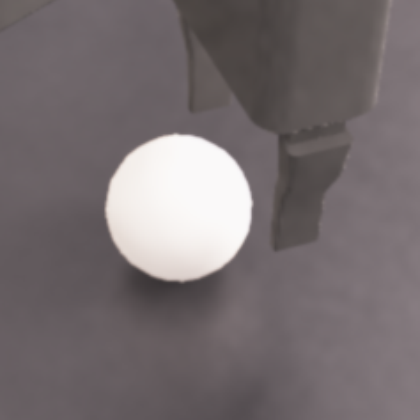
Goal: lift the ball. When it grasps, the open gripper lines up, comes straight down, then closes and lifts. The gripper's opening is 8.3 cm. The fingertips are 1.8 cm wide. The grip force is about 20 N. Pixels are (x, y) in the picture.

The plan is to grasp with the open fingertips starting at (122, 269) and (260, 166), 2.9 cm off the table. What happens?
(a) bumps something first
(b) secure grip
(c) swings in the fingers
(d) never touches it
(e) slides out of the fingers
b
